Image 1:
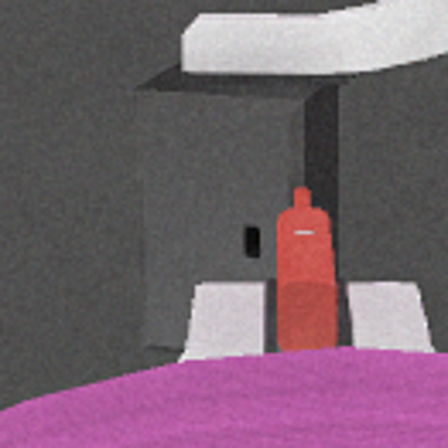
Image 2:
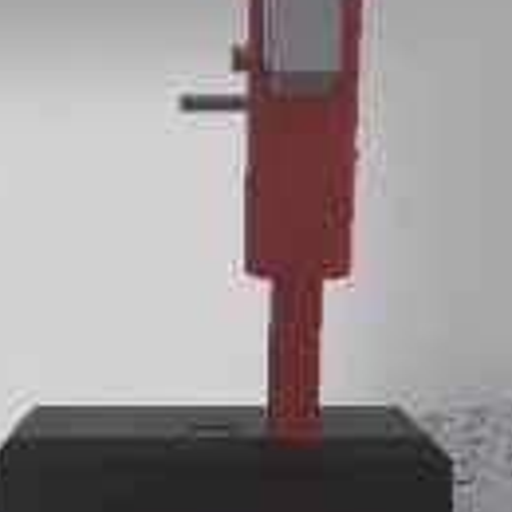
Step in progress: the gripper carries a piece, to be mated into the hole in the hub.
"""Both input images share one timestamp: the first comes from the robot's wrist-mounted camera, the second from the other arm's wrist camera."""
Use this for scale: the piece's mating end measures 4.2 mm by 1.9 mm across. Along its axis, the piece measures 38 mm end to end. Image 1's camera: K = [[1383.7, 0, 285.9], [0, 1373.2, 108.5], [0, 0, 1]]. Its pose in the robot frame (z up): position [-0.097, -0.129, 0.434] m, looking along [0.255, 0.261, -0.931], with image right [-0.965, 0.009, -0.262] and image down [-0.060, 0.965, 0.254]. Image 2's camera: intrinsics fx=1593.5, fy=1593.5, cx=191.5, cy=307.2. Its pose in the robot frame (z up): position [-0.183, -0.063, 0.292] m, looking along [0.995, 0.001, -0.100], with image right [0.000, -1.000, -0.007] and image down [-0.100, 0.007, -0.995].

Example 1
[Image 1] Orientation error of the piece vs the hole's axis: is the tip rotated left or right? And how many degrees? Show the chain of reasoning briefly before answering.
Tip at (301, 202)
30 mm back along its center line: (306, 288)
If it were straight, that would be at (224, 285)
The difference has a component of 78.3 px right
At about 8.73 px/mm, that's 78.3 / 8.73 = 9.0 mm
Its back end leans asin(9.0 / 30) = 17° that way, so its tip points left
Answer: 17° left
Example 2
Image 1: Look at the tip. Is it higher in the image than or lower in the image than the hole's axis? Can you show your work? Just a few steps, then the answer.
Tip at (301, 202), hole at (252, 242)
Gap along the axis ≈ 0.4 mm
Pushed straight in, it lands at (302, 201)
Its miss has a component of 46.1 px toward the top of the picture
Scale that way ≈ 7.12 px/mm
Offset = 46.1 / 7.12 = 6.5 mm
Answer: higher
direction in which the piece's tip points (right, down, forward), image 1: [0.00, -0.25, 0.97]
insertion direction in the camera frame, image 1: [0.30, -0.25, 0.92]
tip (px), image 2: (292, 435)
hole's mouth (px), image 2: (212, 428)
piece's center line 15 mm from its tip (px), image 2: (297, 262)
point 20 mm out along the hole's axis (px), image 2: (212, 195)
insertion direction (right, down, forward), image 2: [0.00, 1.00, 0.07]
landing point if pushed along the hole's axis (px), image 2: (292, 440)
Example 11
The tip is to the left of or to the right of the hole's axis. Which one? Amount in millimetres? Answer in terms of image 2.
6.7 mm right
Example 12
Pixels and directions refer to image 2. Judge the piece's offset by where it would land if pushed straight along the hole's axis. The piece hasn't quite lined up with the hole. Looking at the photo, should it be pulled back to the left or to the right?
It should be pulled back to the left.
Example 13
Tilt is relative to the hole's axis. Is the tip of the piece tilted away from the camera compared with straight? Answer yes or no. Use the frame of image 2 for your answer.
yes
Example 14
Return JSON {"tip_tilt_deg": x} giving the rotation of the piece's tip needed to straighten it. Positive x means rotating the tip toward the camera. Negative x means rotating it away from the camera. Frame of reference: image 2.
{"tip_tilt_deg": 17}
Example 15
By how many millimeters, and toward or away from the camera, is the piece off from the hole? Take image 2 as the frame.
6.8 mm toward the camera.
